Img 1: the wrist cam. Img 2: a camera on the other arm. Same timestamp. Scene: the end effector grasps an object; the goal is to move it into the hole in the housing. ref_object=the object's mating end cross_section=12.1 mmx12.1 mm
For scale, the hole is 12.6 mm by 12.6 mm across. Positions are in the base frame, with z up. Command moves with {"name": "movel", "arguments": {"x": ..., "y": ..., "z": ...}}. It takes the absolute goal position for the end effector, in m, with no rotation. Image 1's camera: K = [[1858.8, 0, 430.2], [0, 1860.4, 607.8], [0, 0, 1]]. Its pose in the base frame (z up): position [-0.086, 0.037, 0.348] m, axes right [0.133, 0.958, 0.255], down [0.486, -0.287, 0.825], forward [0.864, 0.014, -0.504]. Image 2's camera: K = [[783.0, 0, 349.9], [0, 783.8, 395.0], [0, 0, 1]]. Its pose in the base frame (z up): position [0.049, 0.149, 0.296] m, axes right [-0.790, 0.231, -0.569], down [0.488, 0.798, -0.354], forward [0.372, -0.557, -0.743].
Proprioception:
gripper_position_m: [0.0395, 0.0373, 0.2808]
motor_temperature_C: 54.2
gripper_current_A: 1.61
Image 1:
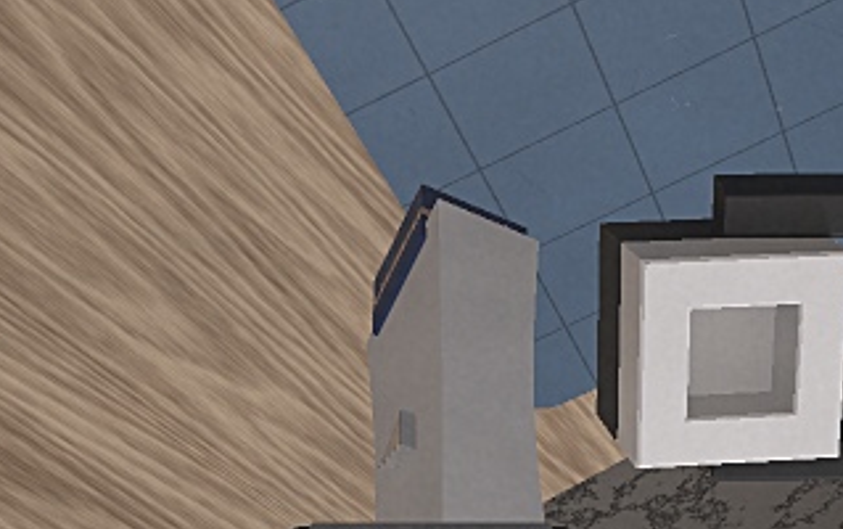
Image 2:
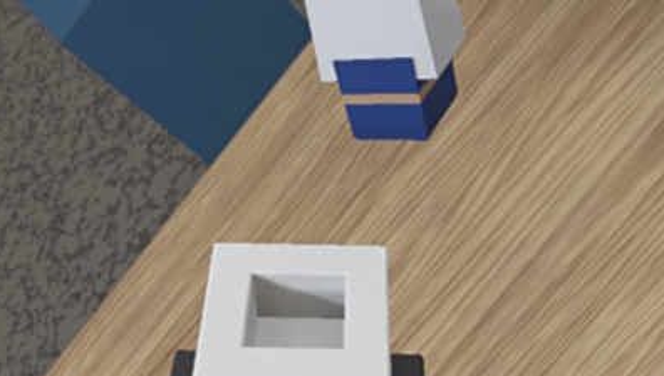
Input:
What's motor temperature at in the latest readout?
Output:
54.2 C
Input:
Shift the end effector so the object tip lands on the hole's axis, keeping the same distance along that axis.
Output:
{"name": "movel", "arguments": {"x": 0.0578, "y": 0.0667, "z": 0.2944}}
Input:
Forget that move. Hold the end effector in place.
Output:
{"name": "movel", "arguments": {"x": 0.0395, "y": 0.0373, "z": 0.2808}}
